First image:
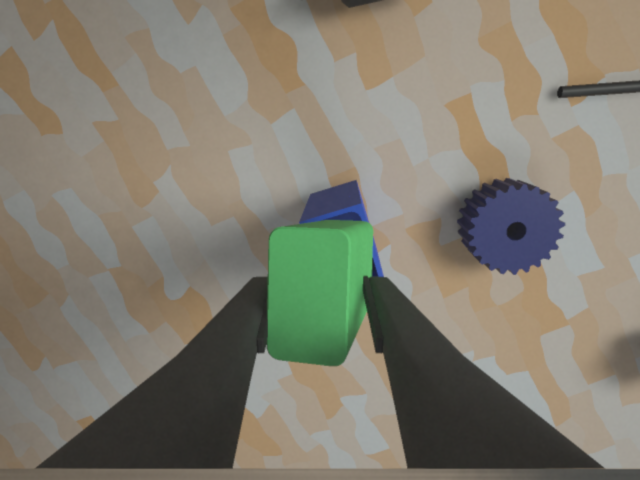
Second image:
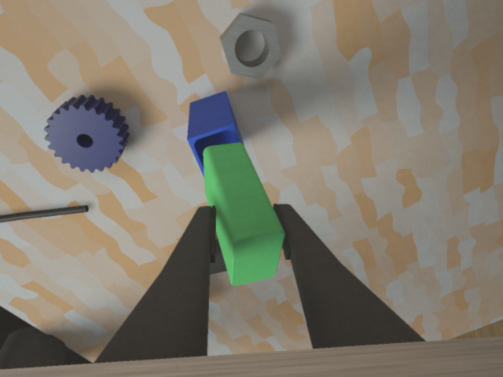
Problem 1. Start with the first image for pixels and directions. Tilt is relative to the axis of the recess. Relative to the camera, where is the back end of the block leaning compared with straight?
Toward the camera
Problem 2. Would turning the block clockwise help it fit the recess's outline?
No.
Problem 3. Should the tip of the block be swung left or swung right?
It should be swung left.
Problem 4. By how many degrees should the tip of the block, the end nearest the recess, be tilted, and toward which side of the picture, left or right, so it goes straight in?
9° to the left
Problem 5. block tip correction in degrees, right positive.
-9
